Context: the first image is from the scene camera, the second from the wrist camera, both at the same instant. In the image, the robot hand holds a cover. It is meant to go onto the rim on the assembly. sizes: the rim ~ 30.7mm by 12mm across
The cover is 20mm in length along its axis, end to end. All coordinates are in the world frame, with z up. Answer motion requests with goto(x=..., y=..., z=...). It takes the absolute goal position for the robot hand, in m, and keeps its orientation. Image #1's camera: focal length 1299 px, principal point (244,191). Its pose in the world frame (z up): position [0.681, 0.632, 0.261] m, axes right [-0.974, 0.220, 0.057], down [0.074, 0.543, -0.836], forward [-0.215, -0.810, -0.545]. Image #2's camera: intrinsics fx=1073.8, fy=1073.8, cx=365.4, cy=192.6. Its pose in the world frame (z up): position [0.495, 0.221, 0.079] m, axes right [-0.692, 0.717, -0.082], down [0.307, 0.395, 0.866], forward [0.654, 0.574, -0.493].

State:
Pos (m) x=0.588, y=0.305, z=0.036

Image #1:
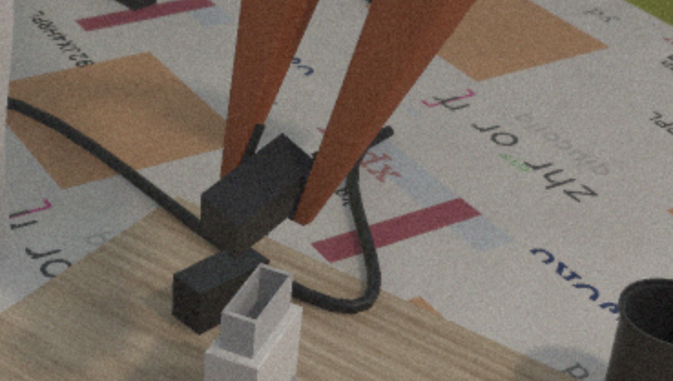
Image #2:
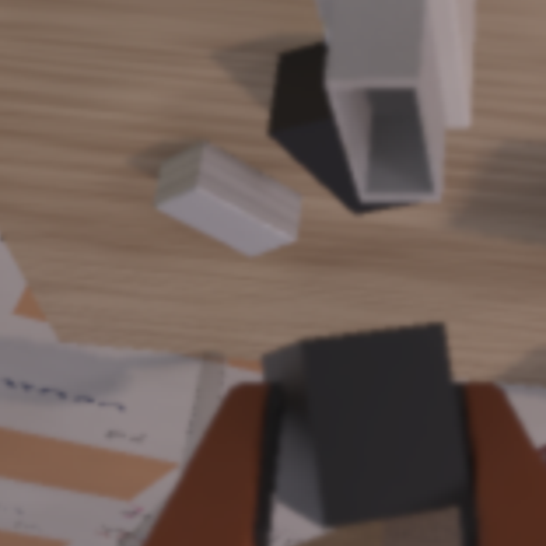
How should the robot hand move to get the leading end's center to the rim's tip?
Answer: goto(x=0.587, y=0.309, z=0.007)
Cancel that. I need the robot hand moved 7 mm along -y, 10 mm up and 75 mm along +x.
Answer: goto(x=0.663, y=0.298, z=0.046)
